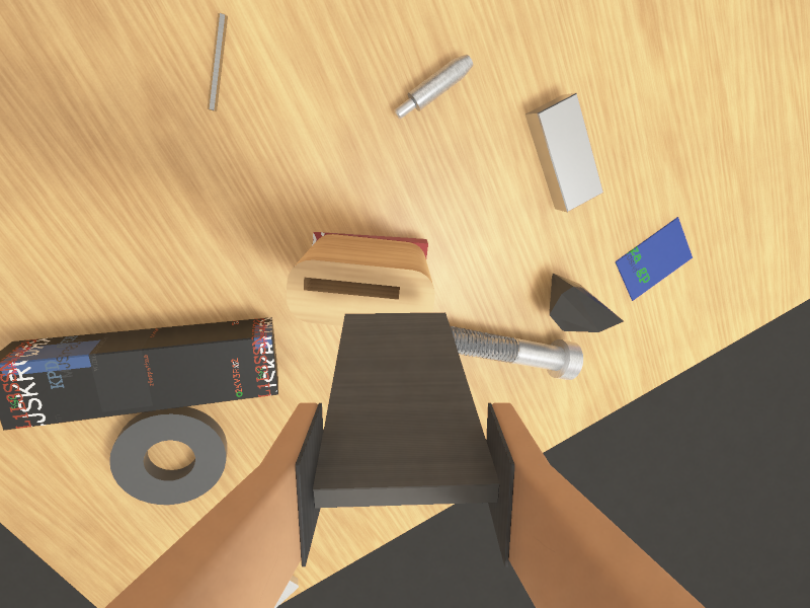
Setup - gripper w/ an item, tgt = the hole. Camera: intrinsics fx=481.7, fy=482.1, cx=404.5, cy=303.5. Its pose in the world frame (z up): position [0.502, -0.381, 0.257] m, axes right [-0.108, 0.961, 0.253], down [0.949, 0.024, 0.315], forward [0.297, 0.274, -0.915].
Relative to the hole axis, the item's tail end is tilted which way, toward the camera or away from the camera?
Away
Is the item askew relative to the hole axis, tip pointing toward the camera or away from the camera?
Toward
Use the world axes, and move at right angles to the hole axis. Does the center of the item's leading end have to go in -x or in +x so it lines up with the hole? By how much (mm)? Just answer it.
-x, 6 mm
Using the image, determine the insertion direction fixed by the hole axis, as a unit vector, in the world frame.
[0.00, 0.24, -0.97]
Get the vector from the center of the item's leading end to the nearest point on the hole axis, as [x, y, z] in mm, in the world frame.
[-6.1, -18.2, -4.4]
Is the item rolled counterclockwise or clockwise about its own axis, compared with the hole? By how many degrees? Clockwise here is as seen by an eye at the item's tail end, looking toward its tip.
Counterclockwise, 6.2°
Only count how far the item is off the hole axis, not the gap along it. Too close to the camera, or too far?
Too far.
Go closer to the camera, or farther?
Closer.
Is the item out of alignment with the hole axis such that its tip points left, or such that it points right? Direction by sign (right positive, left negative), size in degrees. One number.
-2.2
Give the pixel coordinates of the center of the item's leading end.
(395, 318)
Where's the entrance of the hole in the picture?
(351, 288)
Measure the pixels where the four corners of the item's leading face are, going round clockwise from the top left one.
(345, 313), (445, 312), (445, 323), (345, 325)
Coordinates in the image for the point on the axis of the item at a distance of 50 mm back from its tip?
(399, 387)
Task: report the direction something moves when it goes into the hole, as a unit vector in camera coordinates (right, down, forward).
[-0.02, -0.30, 0.95]
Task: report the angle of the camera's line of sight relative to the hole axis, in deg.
16.5°
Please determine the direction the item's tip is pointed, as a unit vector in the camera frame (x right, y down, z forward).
[-0.04, -0.37, 0.93]
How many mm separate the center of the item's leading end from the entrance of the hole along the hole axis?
15 mm
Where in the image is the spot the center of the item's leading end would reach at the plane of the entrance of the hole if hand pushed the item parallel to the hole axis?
(395, 306)
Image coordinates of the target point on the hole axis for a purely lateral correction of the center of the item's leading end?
(348, 299)
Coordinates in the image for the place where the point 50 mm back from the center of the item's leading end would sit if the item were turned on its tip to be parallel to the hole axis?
(395, 376)
